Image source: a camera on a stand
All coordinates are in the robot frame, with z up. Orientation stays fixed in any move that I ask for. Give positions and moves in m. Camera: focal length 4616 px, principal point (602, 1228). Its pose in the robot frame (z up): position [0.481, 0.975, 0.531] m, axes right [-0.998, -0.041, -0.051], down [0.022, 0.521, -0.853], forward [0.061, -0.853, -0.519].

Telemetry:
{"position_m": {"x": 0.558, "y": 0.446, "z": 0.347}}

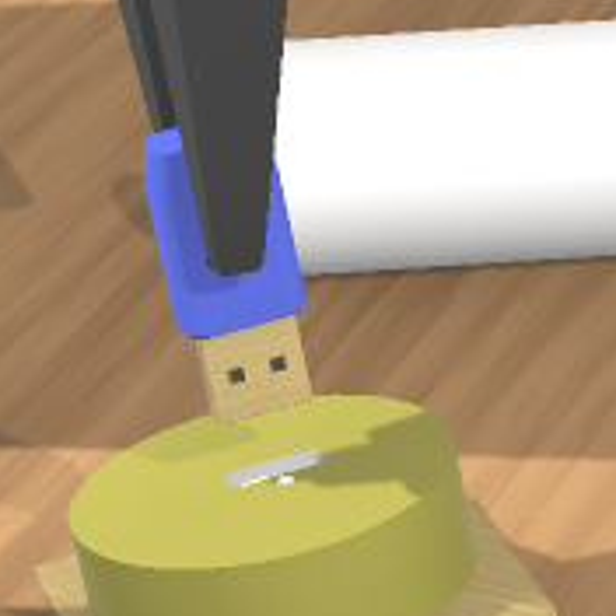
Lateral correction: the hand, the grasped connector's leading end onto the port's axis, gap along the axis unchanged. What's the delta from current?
{"x": 0.000, "y": 0.000, "z": 0.000}

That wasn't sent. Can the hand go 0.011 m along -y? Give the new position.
{"x": 0.558, "y": 0.435, "z": 0.347}
